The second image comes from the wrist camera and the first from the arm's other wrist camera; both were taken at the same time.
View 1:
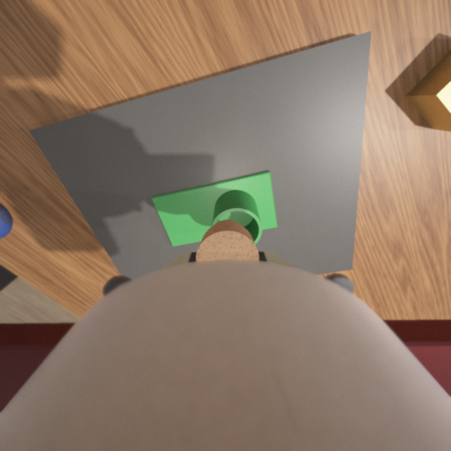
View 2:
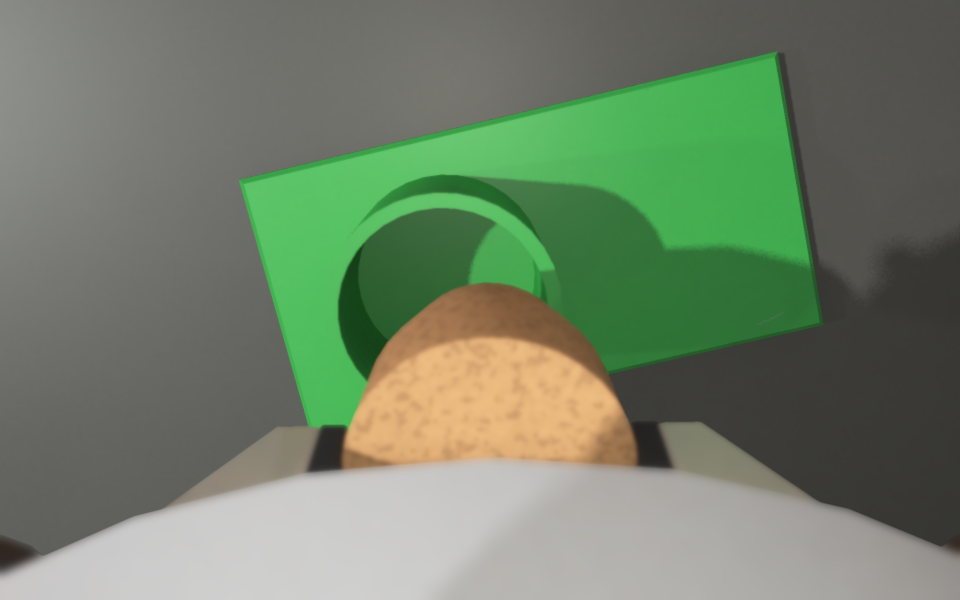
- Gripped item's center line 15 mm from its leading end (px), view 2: (489, 428)
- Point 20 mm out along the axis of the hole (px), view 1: (237, 253)
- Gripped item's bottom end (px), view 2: (488, 361)
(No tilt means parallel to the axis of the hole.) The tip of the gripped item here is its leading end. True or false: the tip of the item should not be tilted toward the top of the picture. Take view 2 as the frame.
True
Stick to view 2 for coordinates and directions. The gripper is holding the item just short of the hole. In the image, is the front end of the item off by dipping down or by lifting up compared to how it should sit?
up
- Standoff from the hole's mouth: 10.1 mm
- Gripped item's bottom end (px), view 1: (227, 236)
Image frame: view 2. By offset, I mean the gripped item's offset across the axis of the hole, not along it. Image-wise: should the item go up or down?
Up
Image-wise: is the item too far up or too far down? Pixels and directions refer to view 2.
Too far down
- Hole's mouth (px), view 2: (443, 312)
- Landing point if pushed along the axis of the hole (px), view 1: (227, 226)
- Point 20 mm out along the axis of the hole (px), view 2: (438, 357)
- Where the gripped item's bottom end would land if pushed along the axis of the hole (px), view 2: (486, 338)
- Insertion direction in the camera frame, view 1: [0.02, -0.50, 0.86]
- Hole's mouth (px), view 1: (236, 231)
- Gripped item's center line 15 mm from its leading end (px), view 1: (227, 250)
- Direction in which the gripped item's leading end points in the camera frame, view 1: [0.00, -0.36, 0.93]
